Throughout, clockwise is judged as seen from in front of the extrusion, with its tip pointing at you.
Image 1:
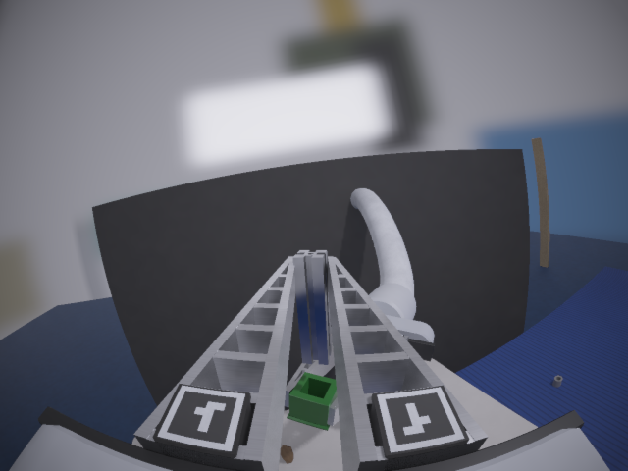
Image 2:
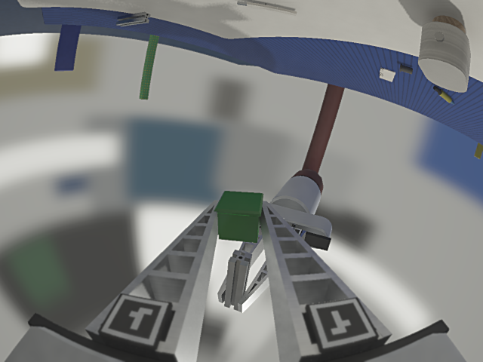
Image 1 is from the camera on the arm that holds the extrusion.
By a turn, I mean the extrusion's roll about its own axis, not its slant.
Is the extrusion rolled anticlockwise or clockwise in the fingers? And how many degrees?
anticlockwise, 11 degrees

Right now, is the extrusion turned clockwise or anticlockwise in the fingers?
anticlockwise

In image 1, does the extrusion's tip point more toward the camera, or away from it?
away
